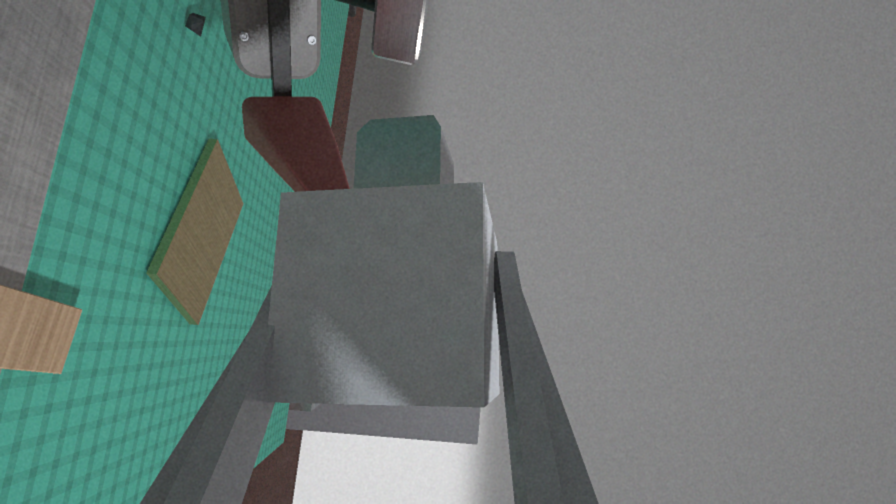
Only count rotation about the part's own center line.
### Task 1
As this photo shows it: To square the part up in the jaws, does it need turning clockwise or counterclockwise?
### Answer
clockwise
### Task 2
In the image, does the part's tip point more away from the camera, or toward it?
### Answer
away
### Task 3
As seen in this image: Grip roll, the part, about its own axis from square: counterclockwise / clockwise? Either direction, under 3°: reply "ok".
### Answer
counterclockwise
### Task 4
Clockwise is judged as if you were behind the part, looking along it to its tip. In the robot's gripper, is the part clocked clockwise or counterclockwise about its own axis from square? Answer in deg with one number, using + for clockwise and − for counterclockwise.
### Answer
-9.3
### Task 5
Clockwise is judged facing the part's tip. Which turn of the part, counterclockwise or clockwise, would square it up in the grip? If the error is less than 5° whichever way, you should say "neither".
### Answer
counterclockwise
